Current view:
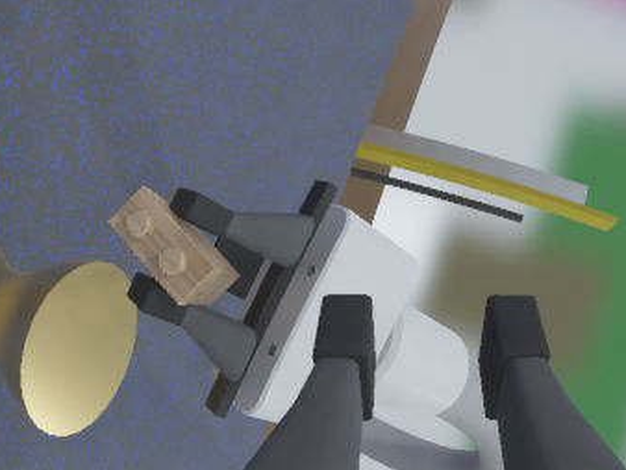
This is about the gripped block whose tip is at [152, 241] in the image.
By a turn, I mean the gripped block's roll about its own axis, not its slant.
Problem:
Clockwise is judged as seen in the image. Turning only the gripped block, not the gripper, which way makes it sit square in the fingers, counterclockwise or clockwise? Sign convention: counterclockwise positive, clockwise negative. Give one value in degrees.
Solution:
20

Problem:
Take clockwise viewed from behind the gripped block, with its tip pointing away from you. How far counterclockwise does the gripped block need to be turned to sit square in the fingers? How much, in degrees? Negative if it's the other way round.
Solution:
-20

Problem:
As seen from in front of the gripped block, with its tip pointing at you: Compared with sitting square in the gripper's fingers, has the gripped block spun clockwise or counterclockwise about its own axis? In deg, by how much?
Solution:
Clockwise, 20°
